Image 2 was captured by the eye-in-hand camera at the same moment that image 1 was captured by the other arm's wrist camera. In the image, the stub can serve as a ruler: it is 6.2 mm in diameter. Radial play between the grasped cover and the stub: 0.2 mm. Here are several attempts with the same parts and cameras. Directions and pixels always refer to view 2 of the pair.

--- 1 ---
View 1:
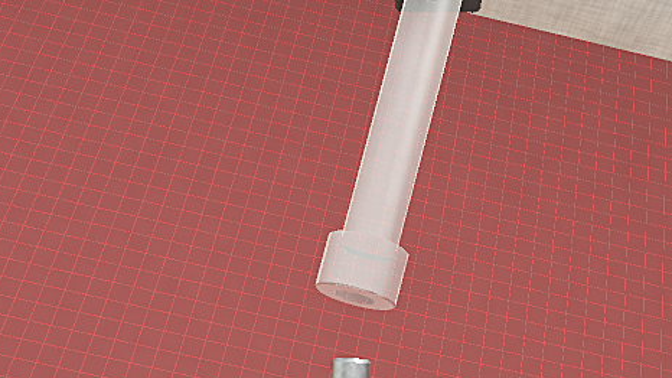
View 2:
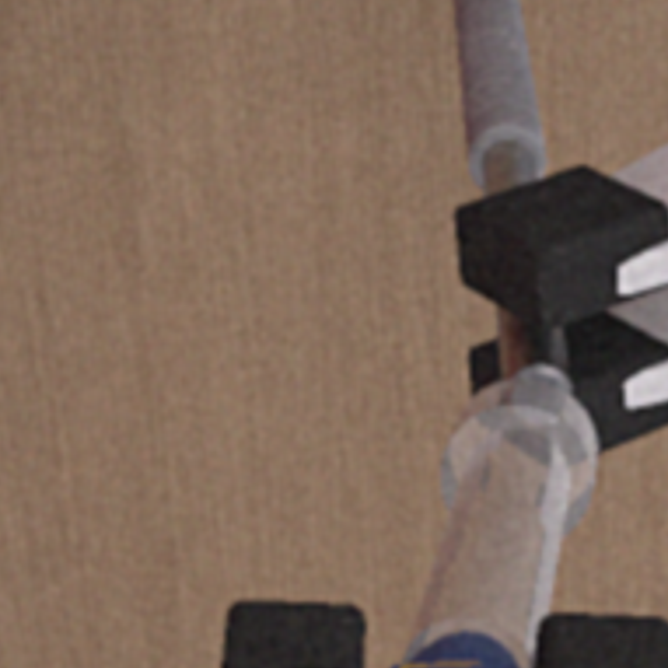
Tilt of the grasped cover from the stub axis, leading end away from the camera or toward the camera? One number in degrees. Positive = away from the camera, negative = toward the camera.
+12.6

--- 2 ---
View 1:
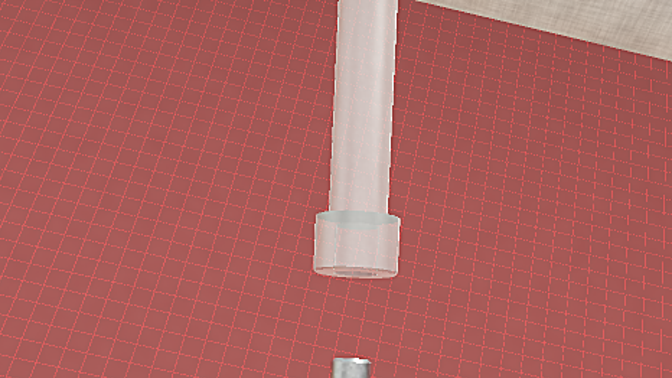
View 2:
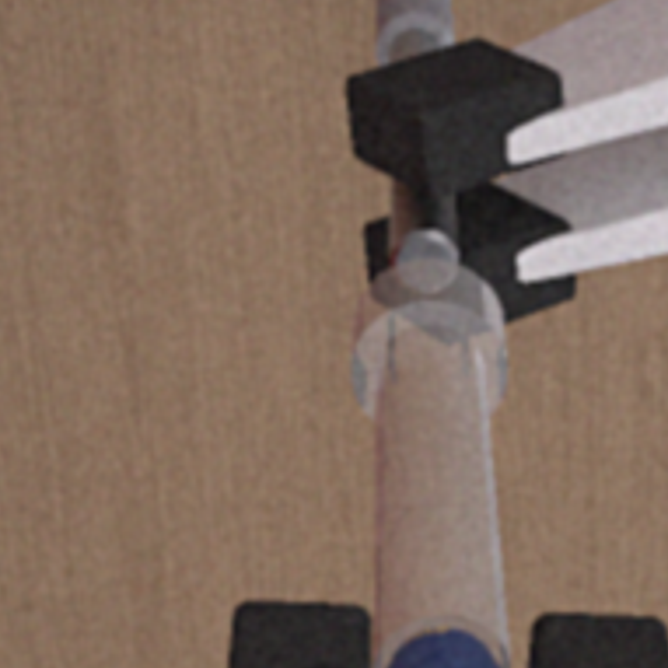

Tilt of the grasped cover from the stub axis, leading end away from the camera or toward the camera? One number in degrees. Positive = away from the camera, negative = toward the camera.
0.0

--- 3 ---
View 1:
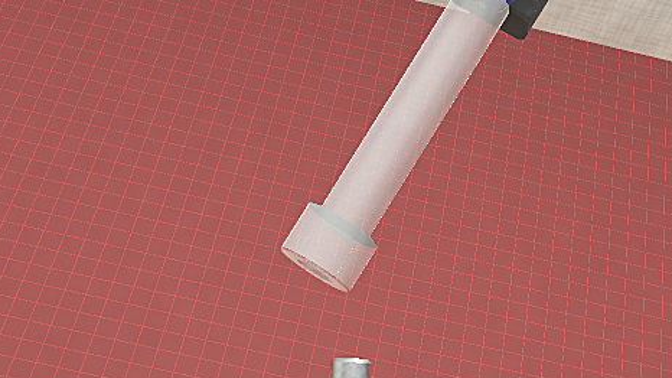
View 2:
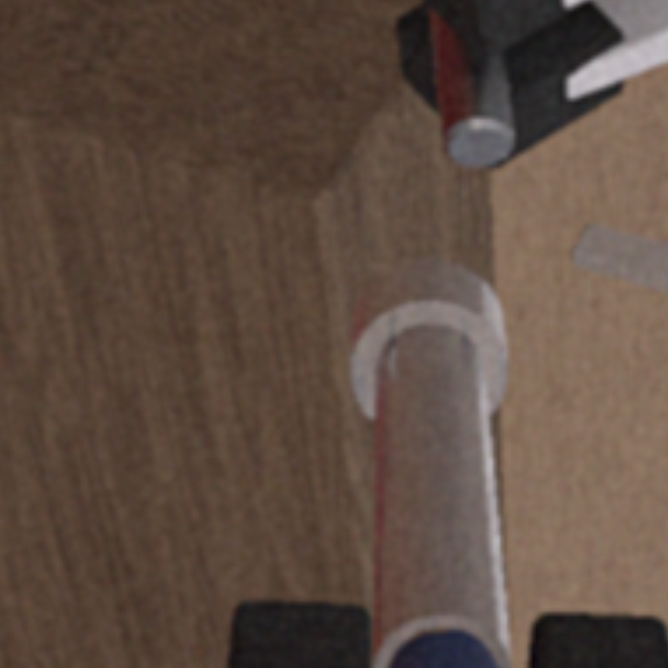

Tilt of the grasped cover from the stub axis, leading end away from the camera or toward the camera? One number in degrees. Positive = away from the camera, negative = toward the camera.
+29.3

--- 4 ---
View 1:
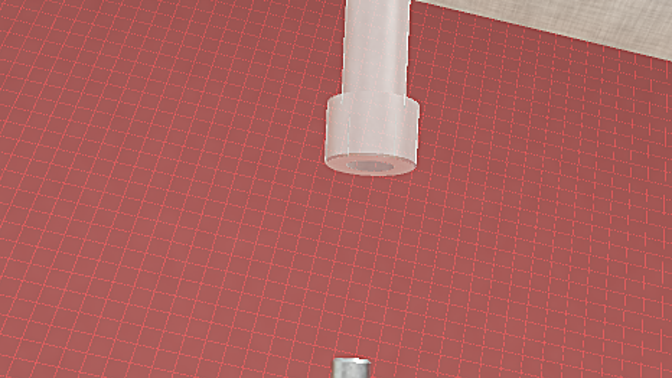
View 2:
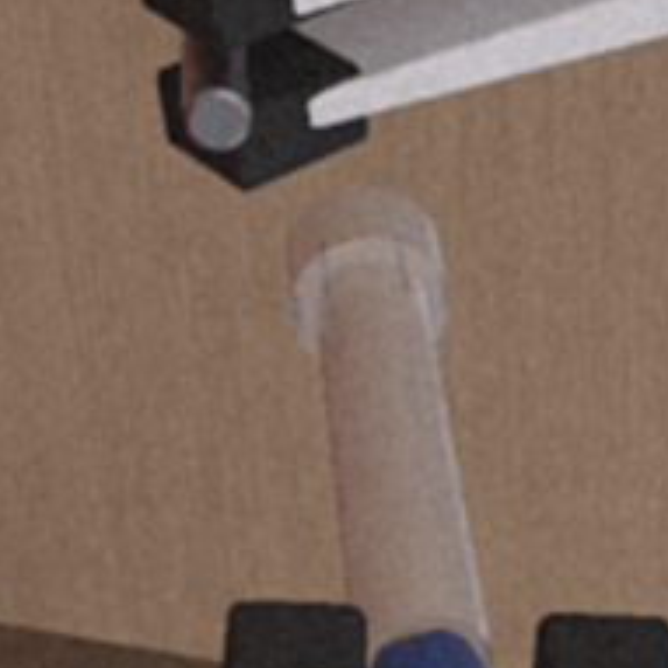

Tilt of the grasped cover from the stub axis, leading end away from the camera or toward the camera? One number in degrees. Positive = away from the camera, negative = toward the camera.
0.0

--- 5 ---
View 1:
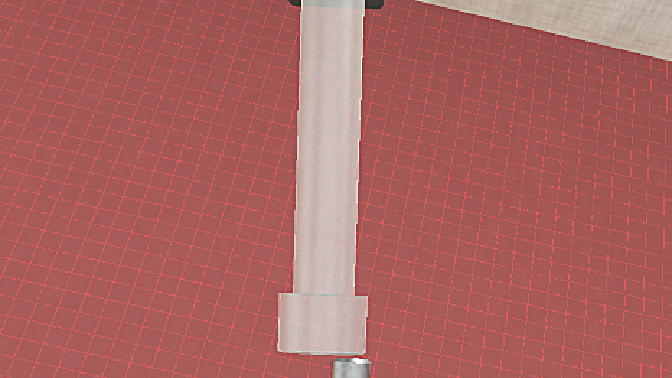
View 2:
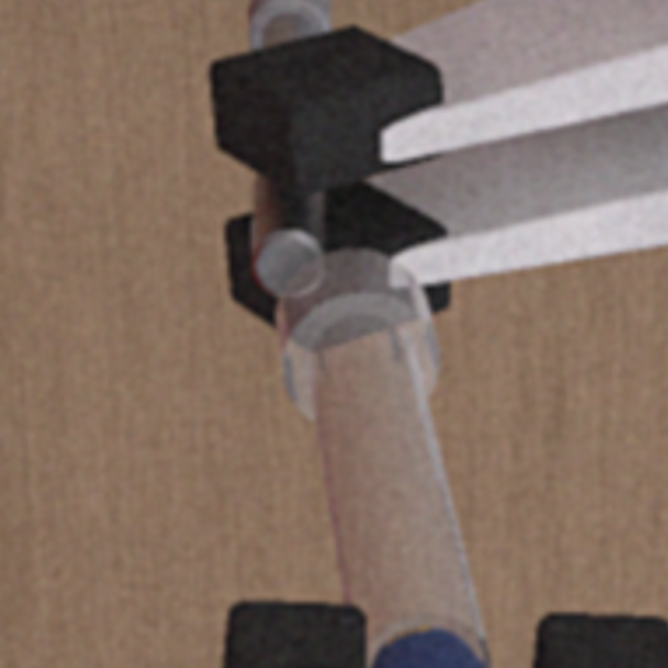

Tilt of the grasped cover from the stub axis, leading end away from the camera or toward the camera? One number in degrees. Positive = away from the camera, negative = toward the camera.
-0.7

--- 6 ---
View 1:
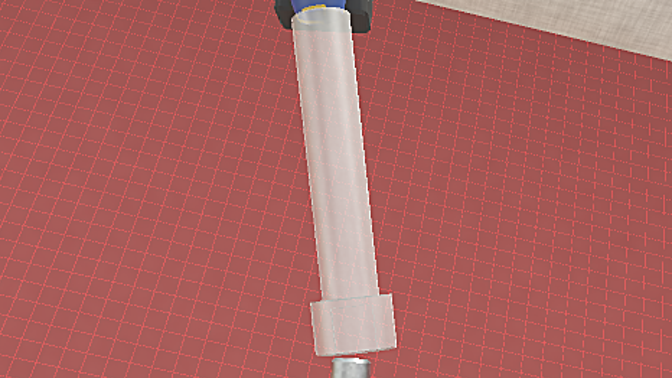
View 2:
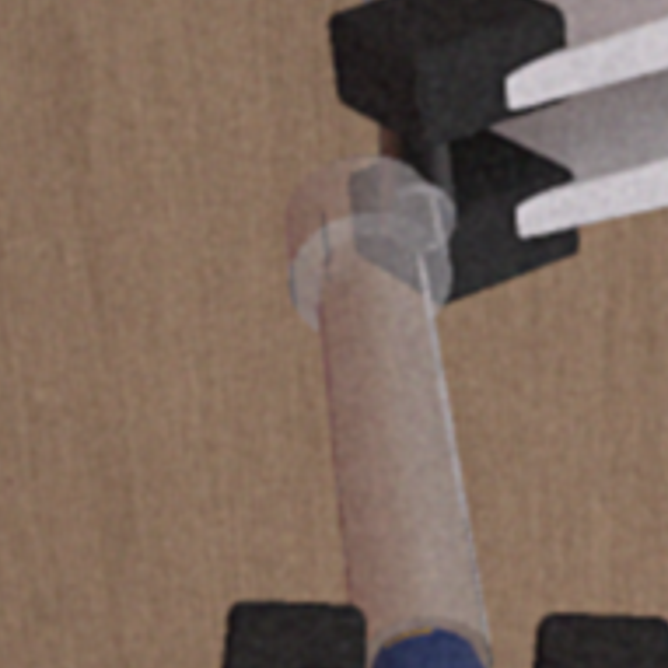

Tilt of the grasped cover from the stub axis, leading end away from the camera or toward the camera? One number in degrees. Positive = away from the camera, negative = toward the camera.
-8.8
